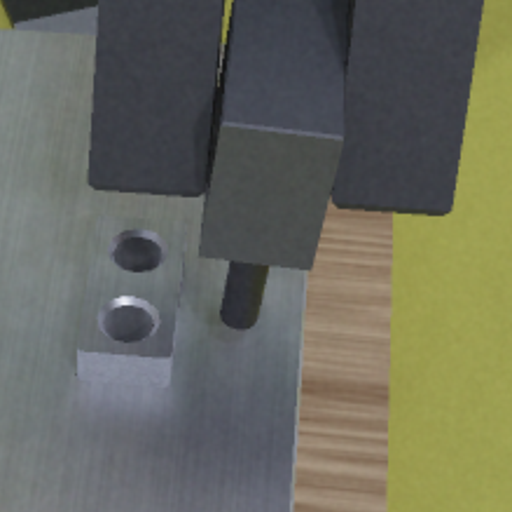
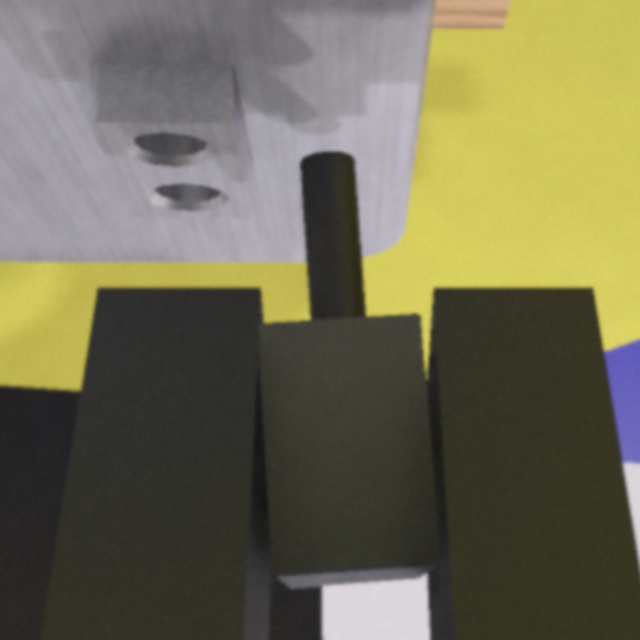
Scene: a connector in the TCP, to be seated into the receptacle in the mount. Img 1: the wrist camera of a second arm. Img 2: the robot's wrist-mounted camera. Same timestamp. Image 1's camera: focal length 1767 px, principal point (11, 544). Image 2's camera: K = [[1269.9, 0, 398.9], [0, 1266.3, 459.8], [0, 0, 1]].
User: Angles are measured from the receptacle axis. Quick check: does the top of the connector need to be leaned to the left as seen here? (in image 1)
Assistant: Yes.
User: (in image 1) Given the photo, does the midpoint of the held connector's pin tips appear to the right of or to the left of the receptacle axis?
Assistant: Right
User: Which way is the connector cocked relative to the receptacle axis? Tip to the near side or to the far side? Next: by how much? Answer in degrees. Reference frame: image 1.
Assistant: 0°
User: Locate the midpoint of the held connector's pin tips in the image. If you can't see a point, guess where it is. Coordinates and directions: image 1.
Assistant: (242, 280)
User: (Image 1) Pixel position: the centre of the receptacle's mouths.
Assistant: (133, 284)
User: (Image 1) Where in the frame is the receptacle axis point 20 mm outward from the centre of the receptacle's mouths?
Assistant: (137, 164)
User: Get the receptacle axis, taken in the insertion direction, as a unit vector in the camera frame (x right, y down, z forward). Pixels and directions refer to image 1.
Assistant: [0.03, 0.58, 0.81]
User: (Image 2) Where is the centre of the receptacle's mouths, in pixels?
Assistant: (179, 175)
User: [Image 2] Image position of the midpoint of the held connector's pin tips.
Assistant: (328, 185)
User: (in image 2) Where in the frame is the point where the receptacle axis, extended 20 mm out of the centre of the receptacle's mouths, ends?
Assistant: (176, 390)
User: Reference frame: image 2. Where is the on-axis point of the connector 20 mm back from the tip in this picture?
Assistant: (343, 401)
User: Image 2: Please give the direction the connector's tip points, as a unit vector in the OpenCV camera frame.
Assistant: [-0.08, -0.99, 0.13]
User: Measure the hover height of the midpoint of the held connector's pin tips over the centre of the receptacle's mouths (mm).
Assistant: 1.3
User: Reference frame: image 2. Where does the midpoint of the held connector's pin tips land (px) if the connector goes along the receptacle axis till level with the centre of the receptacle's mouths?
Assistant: (328, 171)
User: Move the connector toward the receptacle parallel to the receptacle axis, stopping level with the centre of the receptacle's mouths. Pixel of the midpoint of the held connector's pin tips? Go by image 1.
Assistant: (241, 287)
